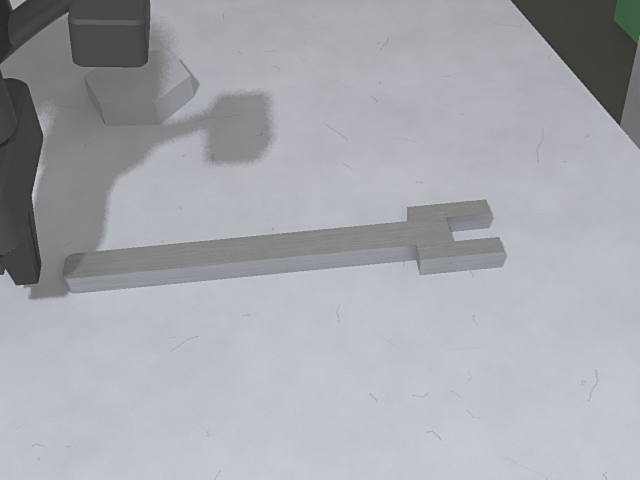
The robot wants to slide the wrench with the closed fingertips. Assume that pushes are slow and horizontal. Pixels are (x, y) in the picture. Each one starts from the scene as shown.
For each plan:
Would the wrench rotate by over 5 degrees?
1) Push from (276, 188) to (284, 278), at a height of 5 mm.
Yes
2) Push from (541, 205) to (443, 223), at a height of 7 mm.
No
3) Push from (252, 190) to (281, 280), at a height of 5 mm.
Yes
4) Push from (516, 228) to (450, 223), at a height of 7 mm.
No
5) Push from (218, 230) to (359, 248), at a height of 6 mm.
No
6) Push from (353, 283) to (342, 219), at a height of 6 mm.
Yes
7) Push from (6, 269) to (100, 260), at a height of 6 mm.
No
